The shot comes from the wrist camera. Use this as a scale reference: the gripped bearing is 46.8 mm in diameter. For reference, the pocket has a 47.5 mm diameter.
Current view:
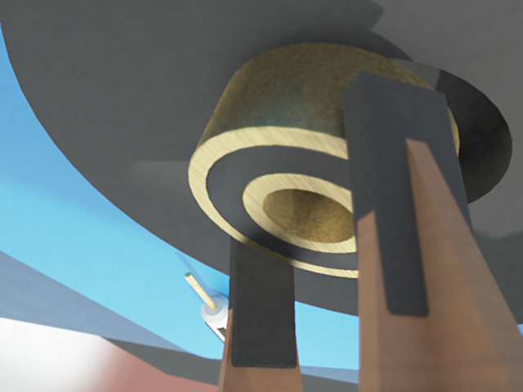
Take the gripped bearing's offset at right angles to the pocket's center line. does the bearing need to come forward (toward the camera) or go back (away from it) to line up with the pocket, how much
back, 4.6 mm
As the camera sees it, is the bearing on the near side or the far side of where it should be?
the near side
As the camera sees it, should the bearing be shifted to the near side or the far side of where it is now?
the far side
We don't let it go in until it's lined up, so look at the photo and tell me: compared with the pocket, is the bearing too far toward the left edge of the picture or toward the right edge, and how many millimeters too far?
Toward the left edge, 10.5 mm
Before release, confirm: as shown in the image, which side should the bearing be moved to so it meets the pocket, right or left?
Right
